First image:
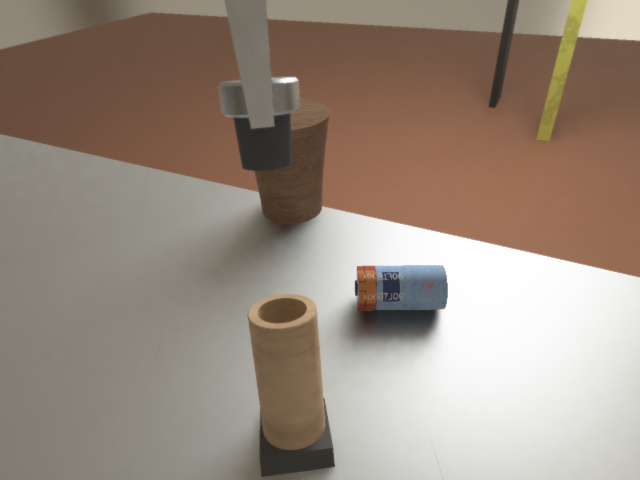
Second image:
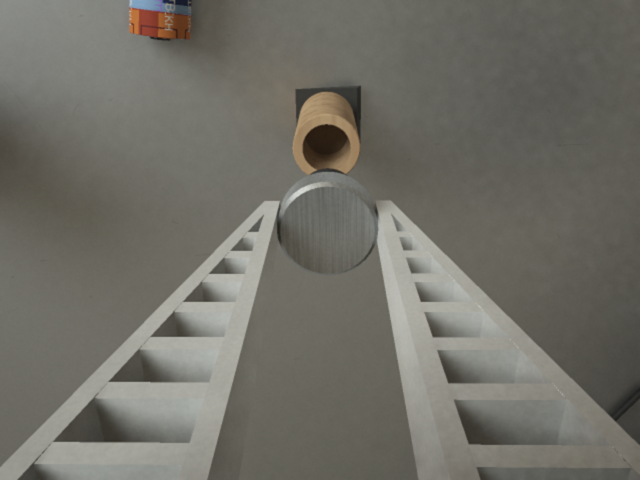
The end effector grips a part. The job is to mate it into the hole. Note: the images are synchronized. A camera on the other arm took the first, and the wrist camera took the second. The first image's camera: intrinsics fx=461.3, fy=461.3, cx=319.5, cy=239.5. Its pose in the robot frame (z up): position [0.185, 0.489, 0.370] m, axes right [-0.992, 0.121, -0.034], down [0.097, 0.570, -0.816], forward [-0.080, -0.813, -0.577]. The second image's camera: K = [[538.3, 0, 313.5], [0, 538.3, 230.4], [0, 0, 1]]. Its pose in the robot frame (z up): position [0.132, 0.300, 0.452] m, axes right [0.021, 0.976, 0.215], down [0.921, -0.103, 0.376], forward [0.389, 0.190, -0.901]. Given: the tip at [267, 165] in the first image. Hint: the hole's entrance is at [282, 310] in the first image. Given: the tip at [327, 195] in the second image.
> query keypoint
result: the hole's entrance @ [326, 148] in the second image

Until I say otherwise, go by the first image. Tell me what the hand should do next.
It's lined up and straight, so guide it straight in.
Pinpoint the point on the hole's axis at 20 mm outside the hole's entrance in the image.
[277, 265]
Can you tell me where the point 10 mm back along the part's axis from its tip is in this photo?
[264, 136]
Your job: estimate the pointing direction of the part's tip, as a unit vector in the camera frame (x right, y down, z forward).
[0.06, 0.93, 0.36]
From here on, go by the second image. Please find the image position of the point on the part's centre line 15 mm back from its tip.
[327, 212]
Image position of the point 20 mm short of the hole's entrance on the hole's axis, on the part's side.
[326, 161]
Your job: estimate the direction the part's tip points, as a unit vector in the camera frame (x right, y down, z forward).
[0.03, -0.39, 0.92]
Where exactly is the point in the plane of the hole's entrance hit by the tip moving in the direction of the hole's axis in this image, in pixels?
[327, 148]
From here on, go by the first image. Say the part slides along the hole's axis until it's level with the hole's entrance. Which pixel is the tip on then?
[282, 310]
